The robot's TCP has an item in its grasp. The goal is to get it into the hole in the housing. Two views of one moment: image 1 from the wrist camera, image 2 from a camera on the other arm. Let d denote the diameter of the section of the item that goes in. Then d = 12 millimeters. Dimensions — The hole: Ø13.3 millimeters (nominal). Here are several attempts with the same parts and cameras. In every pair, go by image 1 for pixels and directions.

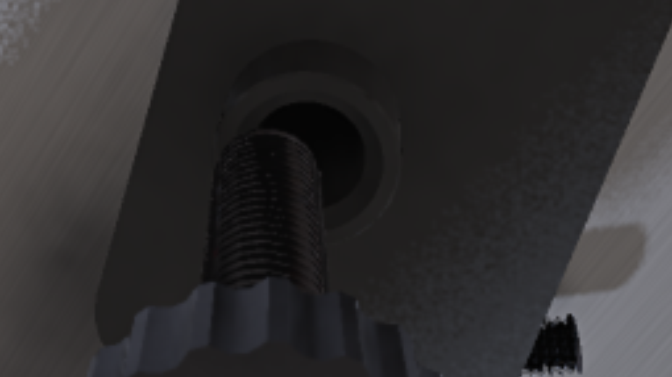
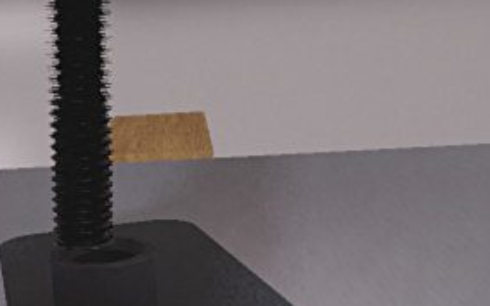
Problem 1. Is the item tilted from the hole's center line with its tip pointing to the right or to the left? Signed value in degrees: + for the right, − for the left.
-4
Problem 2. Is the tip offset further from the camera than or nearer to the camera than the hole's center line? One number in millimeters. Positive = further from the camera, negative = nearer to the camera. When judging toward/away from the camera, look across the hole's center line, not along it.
+1.4
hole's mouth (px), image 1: (306, 163)
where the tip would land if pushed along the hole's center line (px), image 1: (268, 168)
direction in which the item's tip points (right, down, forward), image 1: [0.02, -0.36, 0.93]

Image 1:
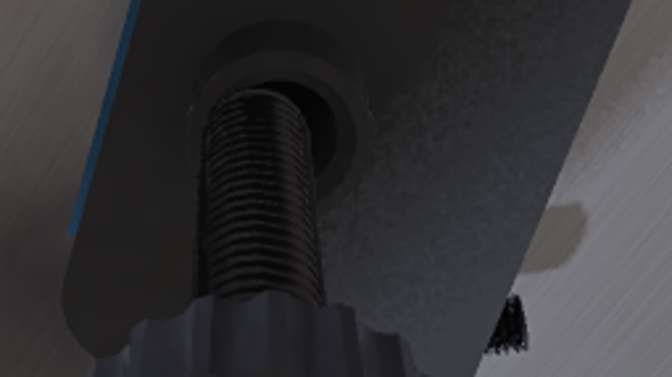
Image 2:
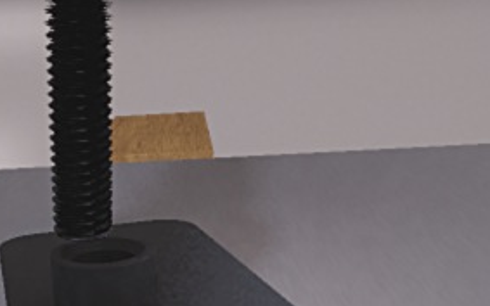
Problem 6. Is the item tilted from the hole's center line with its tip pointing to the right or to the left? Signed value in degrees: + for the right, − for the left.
-1
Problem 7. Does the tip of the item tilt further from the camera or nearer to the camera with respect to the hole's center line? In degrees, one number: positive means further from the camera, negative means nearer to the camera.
-6
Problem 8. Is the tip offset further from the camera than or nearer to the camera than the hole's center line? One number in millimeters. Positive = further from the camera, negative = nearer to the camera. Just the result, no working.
-2.2
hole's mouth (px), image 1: (279, 141)
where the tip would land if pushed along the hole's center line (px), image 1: (255, 122)
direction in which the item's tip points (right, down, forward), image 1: [0.00, -0.45, 0.89]

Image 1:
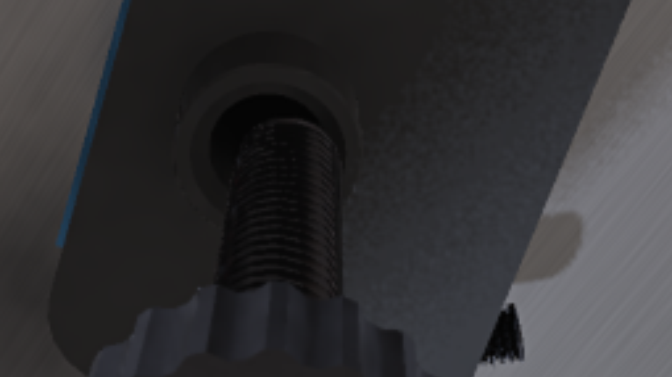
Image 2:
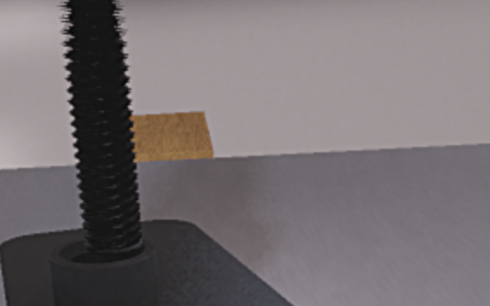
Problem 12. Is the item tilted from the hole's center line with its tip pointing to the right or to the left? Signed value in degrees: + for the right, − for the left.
+2
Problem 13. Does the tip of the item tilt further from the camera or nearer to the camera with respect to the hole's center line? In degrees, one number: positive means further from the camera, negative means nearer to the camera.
-2
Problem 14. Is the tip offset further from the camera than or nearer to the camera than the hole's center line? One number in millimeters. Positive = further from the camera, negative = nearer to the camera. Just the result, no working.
+0.8
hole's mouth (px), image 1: (267, 156)
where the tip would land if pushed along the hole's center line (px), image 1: (288, 162)
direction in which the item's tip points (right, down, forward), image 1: [0.06, -0.38, 0.92]

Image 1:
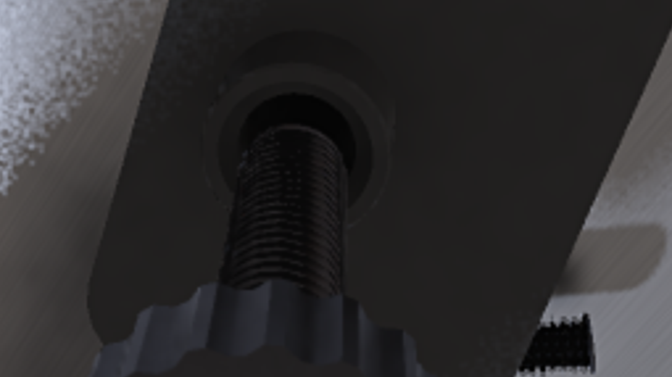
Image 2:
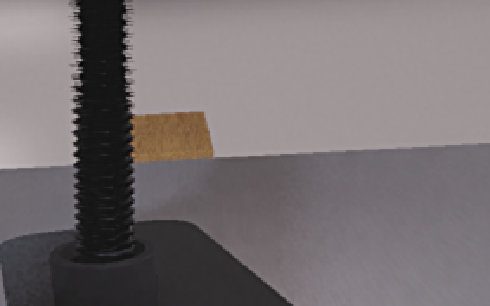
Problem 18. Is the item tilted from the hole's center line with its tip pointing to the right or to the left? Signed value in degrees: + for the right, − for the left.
-4
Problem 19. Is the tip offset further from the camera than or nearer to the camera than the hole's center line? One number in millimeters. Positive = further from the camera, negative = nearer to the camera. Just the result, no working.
+1.7
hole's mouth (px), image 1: (294, 155)
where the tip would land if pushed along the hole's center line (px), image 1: (293, 169)
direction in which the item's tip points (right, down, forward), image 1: [0.07, -0.37, 0.93]

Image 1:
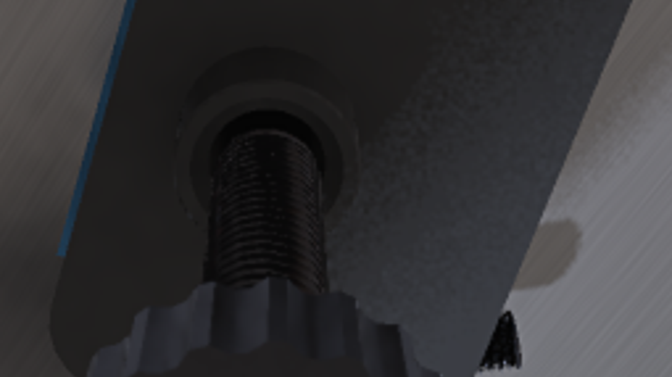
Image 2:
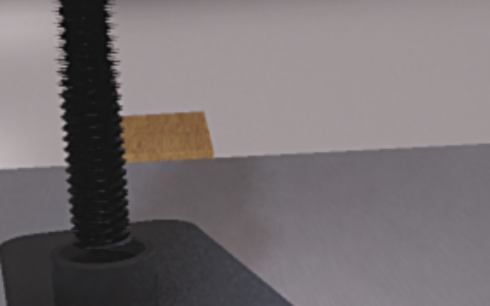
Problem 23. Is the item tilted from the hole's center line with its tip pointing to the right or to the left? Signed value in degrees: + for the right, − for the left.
0
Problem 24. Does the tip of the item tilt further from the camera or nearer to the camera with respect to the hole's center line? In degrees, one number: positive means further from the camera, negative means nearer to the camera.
0
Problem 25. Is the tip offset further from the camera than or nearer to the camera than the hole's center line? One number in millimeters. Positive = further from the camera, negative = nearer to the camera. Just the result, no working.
0.0
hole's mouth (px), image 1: (266, 170)
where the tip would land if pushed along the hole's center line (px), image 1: (266, 170)
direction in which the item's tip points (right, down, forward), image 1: [0.02, -0.36, 0.93]
